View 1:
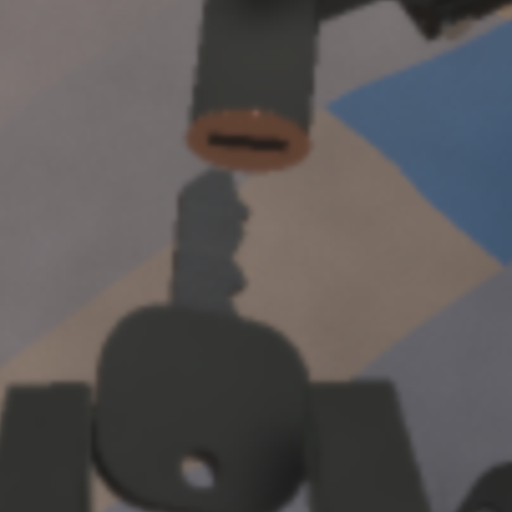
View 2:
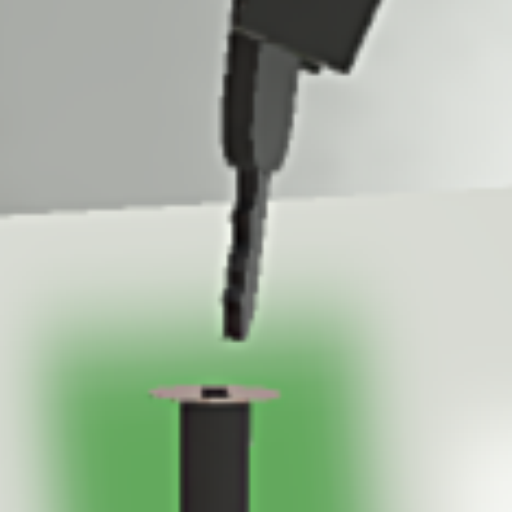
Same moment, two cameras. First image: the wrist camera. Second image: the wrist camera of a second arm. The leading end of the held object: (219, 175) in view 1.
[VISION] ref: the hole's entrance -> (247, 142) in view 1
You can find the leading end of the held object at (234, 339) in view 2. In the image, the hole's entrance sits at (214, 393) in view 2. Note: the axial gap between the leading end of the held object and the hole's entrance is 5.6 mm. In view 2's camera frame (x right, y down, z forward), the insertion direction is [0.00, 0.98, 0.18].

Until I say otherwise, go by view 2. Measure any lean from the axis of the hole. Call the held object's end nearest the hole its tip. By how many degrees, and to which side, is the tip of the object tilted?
5° to the left
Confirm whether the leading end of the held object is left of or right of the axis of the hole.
Right
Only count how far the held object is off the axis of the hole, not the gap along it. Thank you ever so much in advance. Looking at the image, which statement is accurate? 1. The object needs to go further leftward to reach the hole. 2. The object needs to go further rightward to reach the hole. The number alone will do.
1
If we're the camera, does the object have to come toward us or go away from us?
toward us
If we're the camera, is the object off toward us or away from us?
away from us
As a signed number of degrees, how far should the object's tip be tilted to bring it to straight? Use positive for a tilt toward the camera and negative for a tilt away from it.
+2°
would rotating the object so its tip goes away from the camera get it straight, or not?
no
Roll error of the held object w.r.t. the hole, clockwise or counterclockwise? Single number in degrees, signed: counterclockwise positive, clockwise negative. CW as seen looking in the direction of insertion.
-14
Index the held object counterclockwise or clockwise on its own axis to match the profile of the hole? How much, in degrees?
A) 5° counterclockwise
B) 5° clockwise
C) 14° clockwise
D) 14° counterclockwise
D
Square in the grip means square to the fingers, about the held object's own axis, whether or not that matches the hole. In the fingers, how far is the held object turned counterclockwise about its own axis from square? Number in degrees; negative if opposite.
-15
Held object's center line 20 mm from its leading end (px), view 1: (207, 334)
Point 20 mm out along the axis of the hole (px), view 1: (231, 302)
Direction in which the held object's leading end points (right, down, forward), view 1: [0.11, -0.87, 0.48]
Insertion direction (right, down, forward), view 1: [0.14, -0.91, 0.40]
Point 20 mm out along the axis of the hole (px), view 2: (218, 204)
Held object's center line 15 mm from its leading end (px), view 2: (250, 200)
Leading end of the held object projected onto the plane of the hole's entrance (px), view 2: (233, 390)
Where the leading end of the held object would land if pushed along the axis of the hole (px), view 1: (224, 131)
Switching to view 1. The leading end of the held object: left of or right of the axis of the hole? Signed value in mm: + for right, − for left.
-2.8
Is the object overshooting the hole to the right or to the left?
left
